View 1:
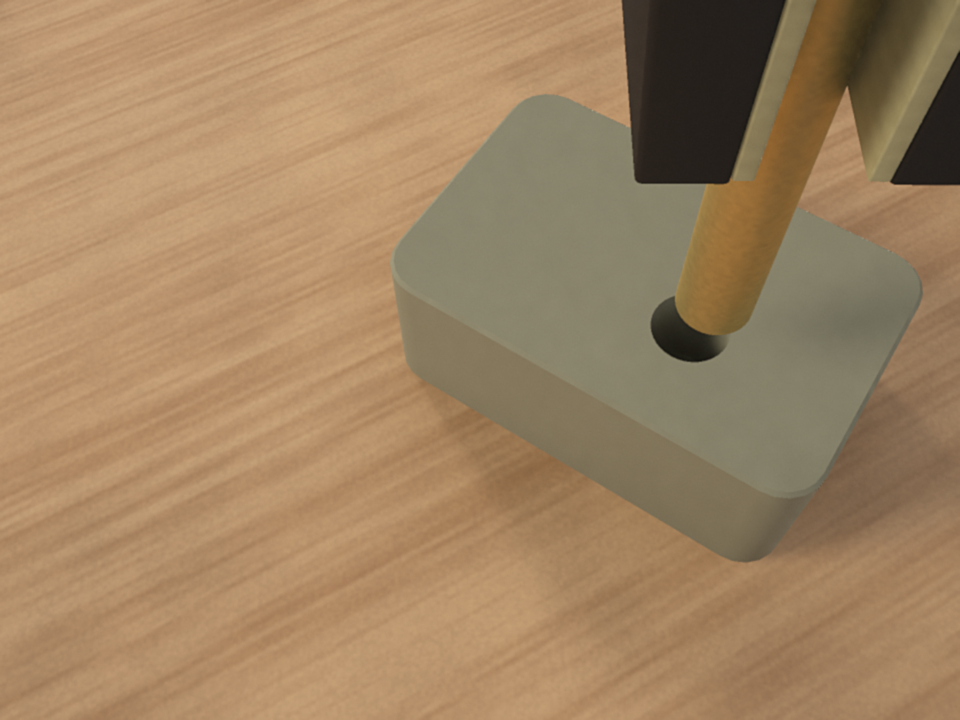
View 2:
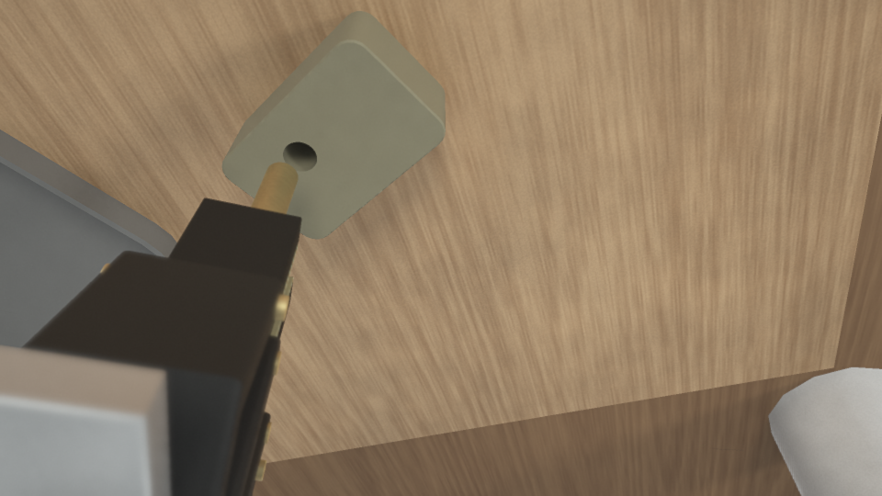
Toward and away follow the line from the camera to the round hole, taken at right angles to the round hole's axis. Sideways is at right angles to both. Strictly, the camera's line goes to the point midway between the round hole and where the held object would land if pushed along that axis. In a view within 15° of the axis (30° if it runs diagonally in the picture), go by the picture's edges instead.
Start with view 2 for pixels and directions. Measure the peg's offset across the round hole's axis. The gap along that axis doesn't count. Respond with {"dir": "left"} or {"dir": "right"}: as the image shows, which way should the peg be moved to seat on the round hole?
{"dir": "right"}
